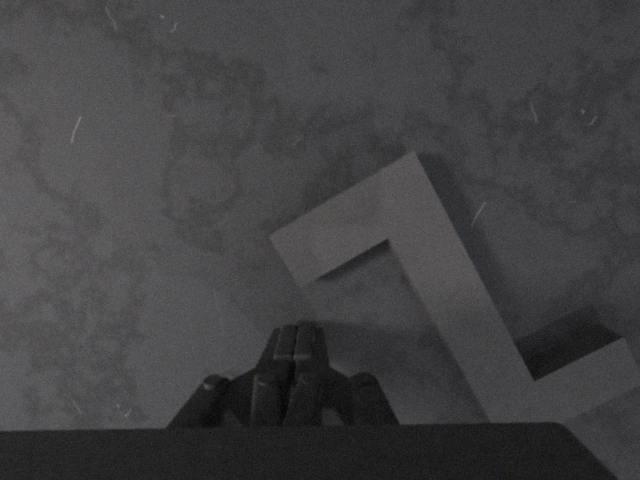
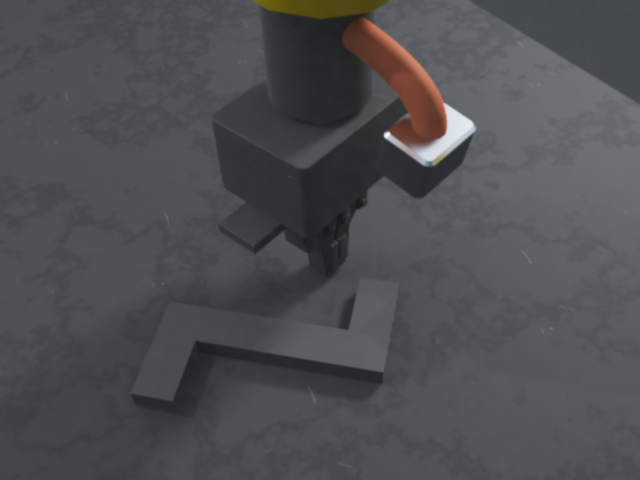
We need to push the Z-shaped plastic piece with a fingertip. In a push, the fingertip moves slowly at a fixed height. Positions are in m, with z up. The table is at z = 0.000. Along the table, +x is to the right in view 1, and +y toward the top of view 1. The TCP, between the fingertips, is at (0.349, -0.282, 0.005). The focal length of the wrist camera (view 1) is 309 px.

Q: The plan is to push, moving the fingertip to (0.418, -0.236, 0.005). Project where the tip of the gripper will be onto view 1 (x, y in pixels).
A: (482, 228)

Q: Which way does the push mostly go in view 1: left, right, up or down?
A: right

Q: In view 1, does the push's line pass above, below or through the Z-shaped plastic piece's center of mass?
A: Above it

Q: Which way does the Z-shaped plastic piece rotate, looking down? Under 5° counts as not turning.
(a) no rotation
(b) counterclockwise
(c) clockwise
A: c
